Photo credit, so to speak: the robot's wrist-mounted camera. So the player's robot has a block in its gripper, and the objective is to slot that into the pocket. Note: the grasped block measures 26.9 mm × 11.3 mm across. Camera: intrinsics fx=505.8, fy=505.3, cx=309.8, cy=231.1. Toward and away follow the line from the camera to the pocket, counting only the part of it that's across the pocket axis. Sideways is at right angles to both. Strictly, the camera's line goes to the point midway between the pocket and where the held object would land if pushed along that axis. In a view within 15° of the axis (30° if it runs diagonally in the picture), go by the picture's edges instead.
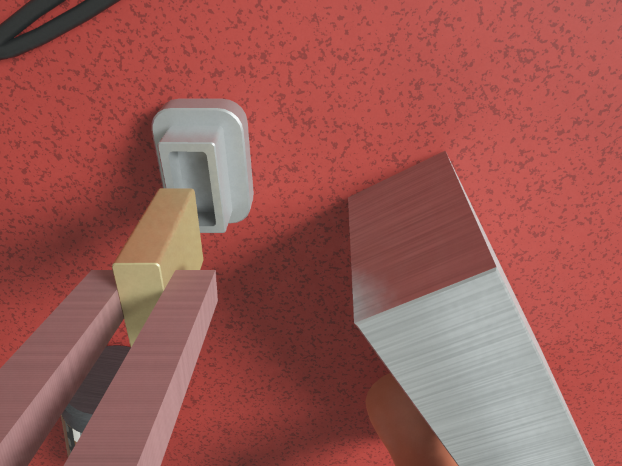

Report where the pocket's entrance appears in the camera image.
[193, 190]
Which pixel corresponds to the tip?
[181, 226]
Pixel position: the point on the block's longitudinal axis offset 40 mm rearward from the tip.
[146, 304]
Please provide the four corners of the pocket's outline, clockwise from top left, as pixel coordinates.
[167, 151], [206, 151], [216, 226], [181, 226]
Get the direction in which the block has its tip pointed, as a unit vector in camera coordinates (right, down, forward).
[-0.01, -0.49, 0.87]
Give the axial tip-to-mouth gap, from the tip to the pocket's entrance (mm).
10.0 mm
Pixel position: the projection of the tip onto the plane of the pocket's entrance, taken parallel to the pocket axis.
[189, 210]
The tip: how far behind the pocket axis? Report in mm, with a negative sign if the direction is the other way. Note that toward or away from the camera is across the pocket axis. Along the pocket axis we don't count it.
7.7
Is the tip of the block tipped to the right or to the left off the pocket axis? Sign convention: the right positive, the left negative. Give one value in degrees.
0
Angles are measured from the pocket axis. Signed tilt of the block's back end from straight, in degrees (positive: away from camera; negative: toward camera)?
-5°
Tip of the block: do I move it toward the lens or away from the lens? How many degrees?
Toward the lens, 5°
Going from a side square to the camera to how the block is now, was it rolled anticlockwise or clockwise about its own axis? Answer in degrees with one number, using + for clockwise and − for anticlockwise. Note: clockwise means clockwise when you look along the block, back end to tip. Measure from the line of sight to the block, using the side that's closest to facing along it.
-27
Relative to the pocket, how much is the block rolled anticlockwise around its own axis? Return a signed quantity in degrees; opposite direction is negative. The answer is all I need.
0
